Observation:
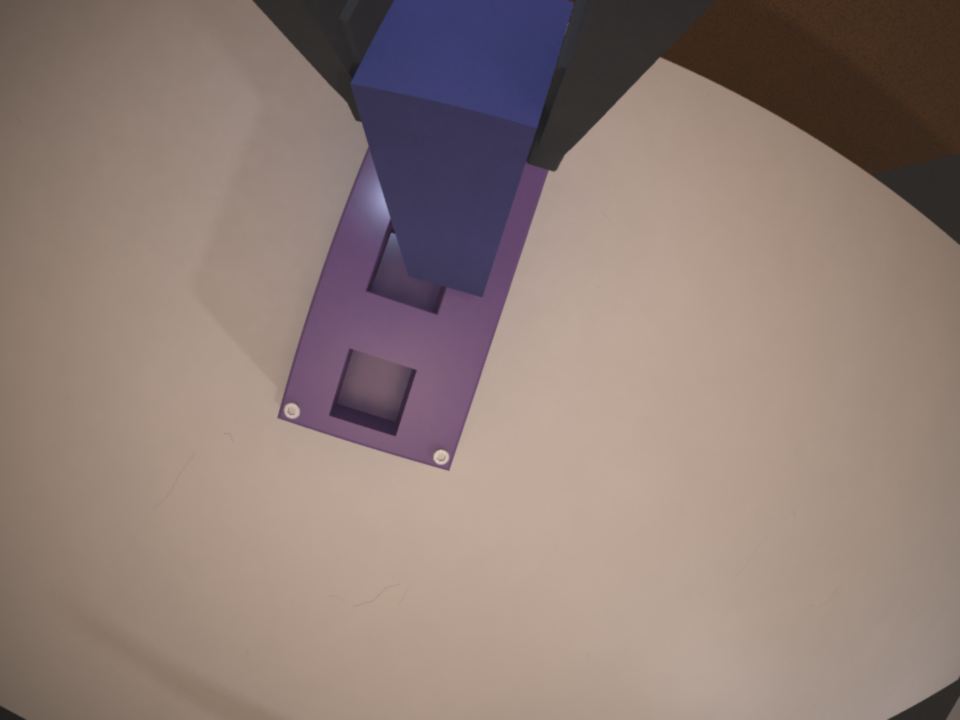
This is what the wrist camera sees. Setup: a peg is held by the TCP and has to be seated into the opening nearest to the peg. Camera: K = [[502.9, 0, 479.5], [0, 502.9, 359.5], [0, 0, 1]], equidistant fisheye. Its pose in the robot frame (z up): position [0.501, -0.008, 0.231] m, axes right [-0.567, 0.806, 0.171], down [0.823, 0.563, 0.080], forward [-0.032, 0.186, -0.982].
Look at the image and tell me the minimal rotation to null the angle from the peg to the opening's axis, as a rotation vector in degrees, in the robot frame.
[-11, 4, 0]
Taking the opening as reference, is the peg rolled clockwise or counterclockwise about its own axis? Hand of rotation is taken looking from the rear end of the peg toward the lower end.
counterclockwise
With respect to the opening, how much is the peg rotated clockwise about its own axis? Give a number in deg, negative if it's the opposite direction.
-2
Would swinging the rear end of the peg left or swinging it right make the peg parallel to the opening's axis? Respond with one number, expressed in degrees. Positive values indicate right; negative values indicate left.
6
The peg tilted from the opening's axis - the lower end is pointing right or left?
right
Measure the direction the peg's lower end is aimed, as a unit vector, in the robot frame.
[0.07, 0.18, -0.98]
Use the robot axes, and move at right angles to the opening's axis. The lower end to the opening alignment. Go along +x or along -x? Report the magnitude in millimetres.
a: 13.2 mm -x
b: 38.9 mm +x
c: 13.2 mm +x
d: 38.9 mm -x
c
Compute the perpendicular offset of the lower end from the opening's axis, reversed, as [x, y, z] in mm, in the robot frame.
[13.2, -9.9, 0.0]
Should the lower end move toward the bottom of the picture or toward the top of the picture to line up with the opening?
down
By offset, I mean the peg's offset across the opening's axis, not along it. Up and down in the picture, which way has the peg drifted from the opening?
Up
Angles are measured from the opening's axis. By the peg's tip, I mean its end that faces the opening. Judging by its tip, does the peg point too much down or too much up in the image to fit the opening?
down
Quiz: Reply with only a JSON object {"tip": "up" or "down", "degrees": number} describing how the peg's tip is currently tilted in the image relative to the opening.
{"tip": "down", "degrees": 9}
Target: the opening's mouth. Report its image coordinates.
[413, 266]
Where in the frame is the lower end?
[456, 251]
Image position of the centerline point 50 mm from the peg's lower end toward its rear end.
[459, 200]
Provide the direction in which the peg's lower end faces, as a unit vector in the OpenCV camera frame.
[-0.06, 0.08, 0.99]
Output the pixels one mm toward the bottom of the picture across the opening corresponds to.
2.5
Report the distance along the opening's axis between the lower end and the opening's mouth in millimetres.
Unclear when looking along the axis: roughly 0 to 21 mm. A look from the side would settle it.
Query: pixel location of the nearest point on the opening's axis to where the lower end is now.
[414, 264]
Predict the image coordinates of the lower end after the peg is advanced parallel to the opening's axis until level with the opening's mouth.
[453, 254]
